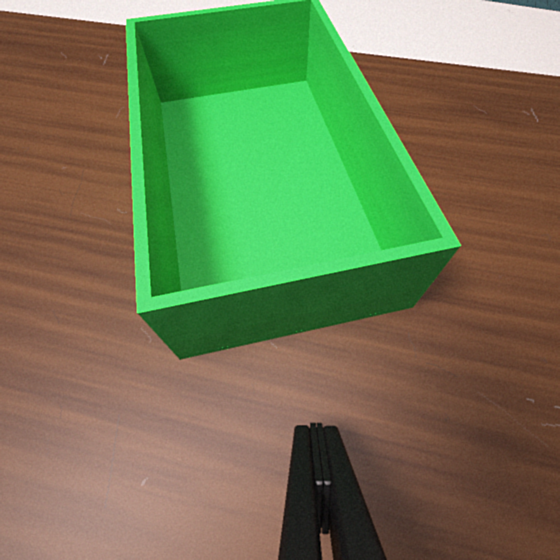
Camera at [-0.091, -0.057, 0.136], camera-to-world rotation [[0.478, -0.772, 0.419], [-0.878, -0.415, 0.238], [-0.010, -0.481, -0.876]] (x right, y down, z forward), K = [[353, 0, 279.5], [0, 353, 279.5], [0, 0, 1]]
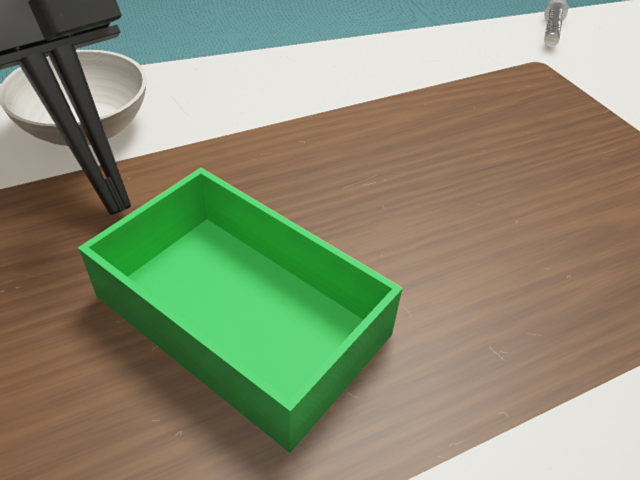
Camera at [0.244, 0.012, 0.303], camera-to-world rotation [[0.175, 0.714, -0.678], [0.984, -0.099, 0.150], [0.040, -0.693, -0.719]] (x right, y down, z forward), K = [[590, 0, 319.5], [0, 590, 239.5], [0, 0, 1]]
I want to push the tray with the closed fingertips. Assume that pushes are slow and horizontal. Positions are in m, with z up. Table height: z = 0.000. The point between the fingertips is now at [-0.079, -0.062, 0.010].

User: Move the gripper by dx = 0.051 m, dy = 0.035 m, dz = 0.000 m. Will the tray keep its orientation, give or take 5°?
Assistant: Yes.
